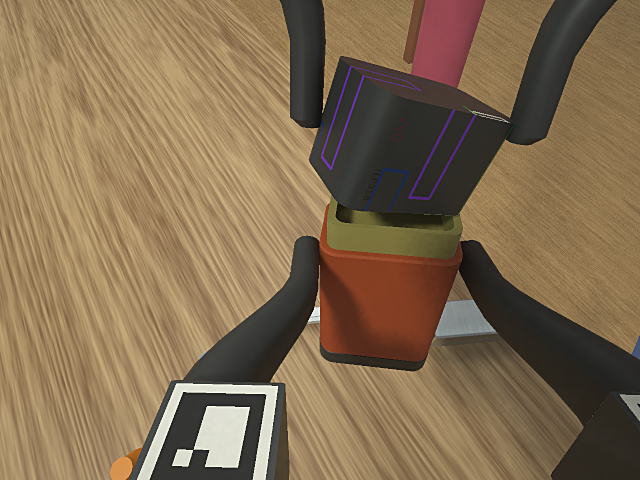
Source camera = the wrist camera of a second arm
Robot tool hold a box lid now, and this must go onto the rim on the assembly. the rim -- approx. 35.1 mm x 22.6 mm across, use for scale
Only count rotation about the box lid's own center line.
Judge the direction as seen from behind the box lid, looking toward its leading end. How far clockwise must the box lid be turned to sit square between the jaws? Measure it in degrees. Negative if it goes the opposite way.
29
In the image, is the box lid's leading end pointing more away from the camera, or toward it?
Away
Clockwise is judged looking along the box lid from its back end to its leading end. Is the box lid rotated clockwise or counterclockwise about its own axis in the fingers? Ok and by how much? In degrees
29° counterclockwise
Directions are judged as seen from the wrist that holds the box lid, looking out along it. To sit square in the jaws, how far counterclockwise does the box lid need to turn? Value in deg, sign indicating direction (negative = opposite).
-29
